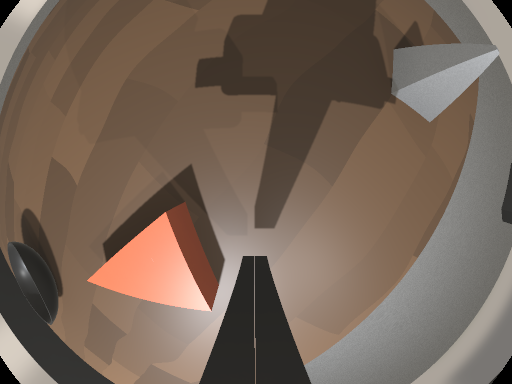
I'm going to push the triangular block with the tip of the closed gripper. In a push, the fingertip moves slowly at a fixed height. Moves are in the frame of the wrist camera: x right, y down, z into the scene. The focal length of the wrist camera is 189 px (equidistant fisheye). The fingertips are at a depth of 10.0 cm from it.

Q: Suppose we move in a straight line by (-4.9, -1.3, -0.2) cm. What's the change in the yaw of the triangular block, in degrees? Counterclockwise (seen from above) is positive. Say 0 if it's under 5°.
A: 13
